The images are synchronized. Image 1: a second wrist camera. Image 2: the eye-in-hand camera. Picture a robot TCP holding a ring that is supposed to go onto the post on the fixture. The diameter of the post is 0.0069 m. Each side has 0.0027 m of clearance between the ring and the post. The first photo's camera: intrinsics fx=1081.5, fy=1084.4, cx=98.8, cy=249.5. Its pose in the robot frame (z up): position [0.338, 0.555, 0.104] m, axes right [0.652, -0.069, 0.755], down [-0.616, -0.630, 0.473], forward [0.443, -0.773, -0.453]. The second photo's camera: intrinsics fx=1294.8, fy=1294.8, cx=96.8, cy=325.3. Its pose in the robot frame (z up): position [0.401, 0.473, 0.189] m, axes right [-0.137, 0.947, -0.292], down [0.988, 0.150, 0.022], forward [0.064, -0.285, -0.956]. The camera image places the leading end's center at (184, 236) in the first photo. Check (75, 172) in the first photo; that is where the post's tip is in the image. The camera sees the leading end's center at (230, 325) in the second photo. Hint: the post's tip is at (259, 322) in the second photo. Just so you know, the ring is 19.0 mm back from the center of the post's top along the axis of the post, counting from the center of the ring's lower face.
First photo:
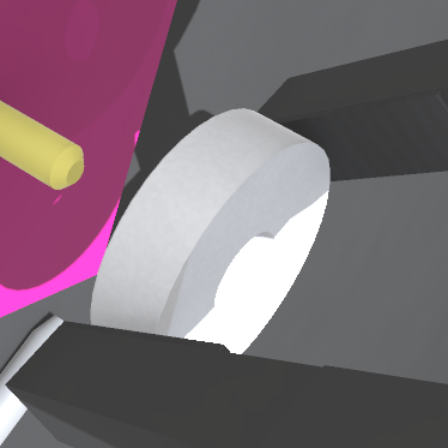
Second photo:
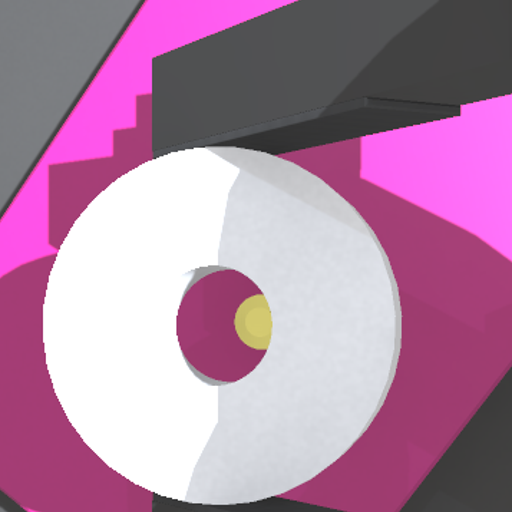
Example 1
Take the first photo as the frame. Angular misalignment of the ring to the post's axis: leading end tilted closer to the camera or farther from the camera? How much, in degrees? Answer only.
Farther, 1°
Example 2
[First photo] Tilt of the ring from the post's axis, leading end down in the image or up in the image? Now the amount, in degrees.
Up, 1°
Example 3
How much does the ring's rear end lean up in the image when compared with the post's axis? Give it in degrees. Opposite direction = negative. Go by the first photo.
-1
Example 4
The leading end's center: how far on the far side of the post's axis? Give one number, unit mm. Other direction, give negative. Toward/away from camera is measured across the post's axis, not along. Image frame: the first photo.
-0.1
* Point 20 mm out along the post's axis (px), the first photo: (190, 241)
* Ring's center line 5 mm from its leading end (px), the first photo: (214, 255)
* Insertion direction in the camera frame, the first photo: [-0.76, -0.47, 0.45]
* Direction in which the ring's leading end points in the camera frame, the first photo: [-0.74, -0.49, 0.46]
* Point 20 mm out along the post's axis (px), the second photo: (228, 325)
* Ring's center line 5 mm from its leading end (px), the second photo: (221, 325)
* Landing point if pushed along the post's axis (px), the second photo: (260, 322)
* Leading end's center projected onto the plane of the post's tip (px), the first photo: (75, 172)
